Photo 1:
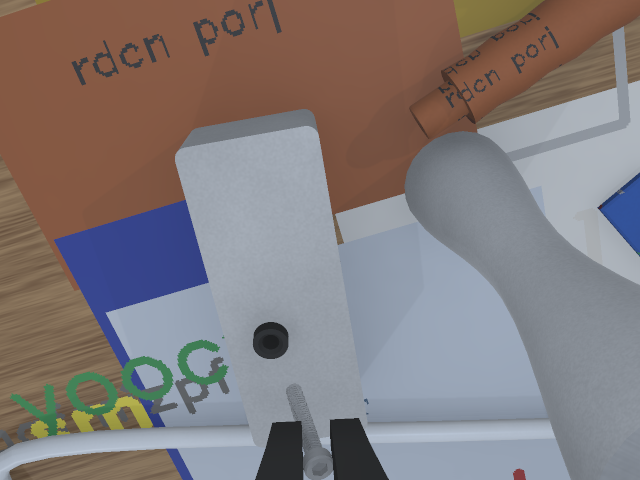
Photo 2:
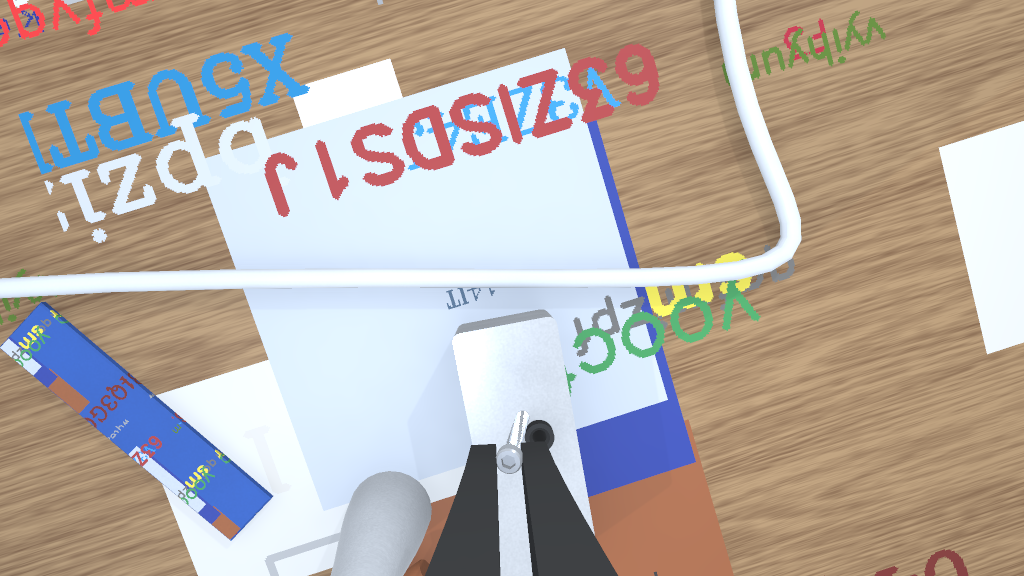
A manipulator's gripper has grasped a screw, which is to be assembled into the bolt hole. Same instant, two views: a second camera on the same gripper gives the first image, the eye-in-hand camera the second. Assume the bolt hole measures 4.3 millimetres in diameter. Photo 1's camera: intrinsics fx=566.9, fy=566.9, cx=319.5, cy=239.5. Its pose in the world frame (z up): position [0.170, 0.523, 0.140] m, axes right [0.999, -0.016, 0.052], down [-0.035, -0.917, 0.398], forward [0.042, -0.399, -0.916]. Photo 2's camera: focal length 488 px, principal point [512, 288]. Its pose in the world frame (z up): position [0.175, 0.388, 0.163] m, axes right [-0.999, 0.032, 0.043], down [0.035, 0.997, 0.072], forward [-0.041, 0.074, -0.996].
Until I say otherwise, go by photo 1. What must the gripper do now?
Swing the screw's tail end 11° left and 3° away from the camera, pivoting on its tip. Move the screw 6 mm left and 9 mm toward the camera. Then slide it straight in.

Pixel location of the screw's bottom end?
[293, 390]

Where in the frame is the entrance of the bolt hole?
[270, 344]

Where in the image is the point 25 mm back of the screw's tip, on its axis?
[317, 461]

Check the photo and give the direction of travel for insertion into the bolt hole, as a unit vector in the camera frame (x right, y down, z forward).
[-0.05, -0.40, 0.92]

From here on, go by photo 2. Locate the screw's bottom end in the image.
[522, 416]

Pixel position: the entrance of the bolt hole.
[539, 438]

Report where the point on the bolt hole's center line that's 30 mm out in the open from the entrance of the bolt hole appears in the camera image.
[552, 485]

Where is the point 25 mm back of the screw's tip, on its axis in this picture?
[509, 457]

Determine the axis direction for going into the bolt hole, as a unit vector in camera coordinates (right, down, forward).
[-0.04, -0.07, 1.00]

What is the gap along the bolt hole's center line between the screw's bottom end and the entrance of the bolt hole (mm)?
7 mm

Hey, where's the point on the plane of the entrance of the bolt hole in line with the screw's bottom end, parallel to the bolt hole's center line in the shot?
[521, 409]

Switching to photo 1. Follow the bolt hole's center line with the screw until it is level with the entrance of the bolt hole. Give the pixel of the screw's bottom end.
[293, 373]

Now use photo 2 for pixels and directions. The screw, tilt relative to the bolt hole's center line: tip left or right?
right

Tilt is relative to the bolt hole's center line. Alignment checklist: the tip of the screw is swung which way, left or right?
right
